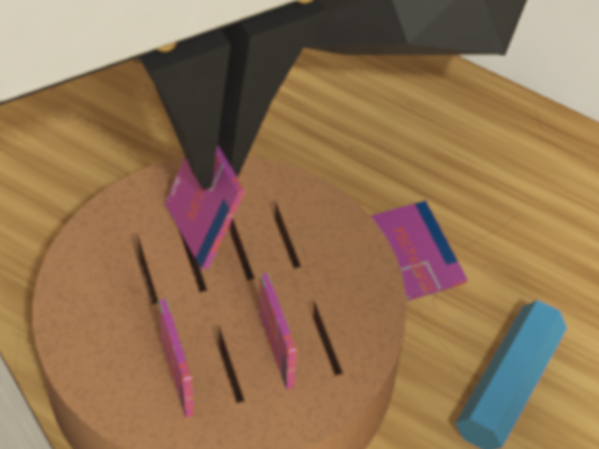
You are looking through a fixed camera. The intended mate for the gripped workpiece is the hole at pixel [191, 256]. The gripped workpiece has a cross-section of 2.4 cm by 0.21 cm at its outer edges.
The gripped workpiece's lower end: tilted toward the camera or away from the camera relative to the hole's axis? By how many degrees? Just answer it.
Toward, 6°

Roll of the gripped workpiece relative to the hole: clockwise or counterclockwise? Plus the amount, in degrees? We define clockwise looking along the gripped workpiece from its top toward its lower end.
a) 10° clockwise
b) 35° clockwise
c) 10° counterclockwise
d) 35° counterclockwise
c

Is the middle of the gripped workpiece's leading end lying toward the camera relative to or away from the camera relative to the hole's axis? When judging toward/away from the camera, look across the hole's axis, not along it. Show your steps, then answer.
Lower end at [186, 235], hole at [191, 256]
Gap along the axis ≈ 1.9 mm
Pushed straight in, it lands at [186, 239]
Its miss has a component of 16.8 px away from the camera
Scale that way ≈ 2.96 px/mm
Offset = 16.8 / 2.96 = 5.7 mm
Answer: Away

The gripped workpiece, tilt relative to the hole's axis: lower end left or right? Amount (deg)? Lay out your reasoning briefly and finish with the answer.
Lower end at [186, 235]
30 mm back along its center line: [219, 162]
If it were straight, that would be at [182, 169]
The difference has a component of 37.5 px right
At about 3.87 px/mm, that's 37.5 / 3.87 = 9.7 mm
Its top leans asin(9.7 / 30) = 19° that way, so its lower end points left
Answer: Left, 19°
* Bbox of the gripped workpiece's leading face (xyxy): [164, 203, 208, 269]
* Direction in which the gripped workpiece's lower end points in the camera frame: [-0.39, 0.66, 0.64]
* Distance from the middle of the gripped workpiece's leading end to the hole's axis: 5.8 mm
